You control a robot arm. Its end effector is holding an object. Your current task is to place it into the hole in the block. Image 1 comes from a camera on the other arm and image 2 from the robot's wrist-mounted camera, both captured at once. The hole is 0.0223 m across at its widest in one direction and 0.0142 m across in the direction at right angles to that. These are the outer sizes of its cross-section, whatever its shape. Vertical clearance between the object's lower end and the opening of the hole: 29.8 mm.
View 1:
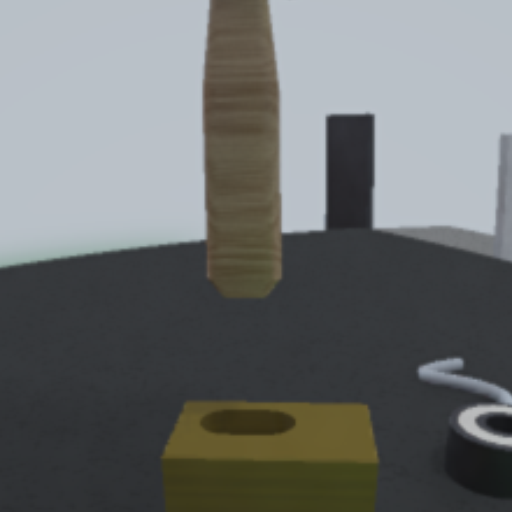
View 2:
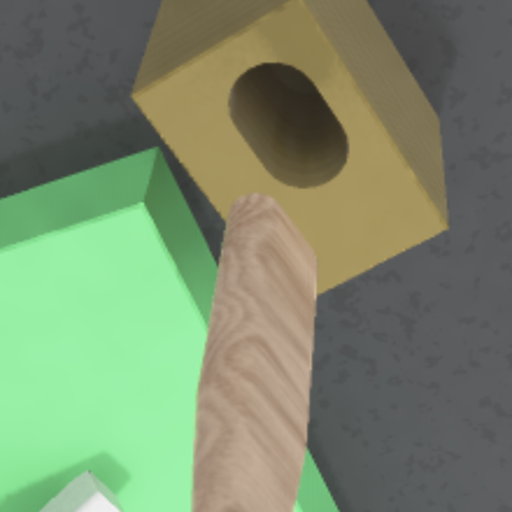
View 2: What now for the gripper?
It's lined up and straight, so push it straight in.
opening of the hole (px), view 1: (247, 421)
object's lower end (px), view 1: (244, 295)
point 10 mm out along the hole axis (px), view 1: (246, 381)
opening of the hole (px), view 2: (289, 127)
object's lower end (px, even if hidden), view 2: (275, 226)
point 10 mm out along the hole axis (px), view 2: (286, 157)
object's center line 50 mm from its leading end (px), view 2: (247, 462)
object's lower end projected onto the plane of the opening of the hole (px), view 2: (286, 128)
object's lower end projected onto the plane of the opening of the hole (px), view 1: (247, 422)
